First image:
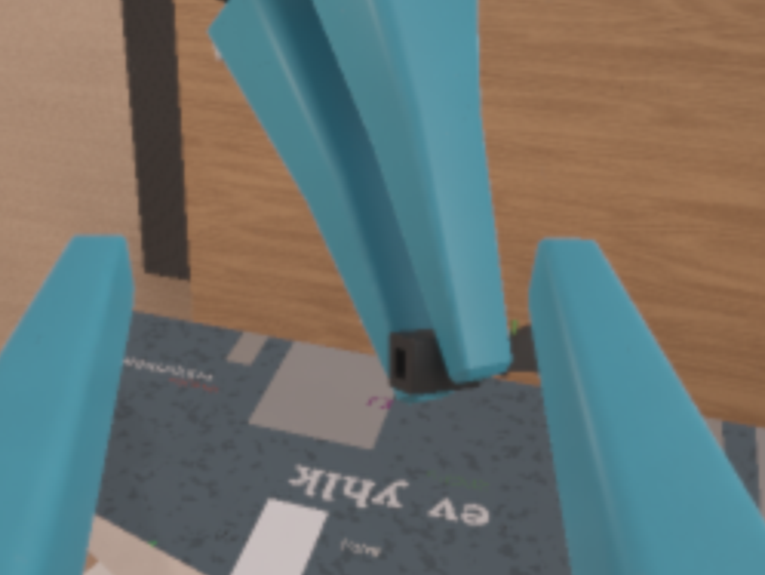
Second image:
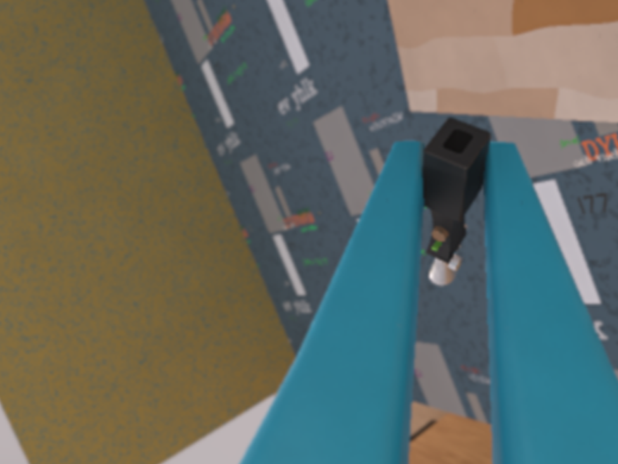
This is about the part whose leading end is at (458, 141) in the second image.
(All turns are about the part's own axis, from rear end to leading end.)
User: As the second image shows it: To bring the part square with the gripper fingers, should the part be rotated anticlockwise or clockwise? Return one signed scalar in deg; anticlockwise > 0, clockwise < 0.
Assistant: 26

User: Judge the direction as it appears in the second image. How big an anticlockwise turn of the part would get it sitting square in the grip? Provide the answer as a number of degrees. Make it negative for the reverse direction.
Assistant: 26
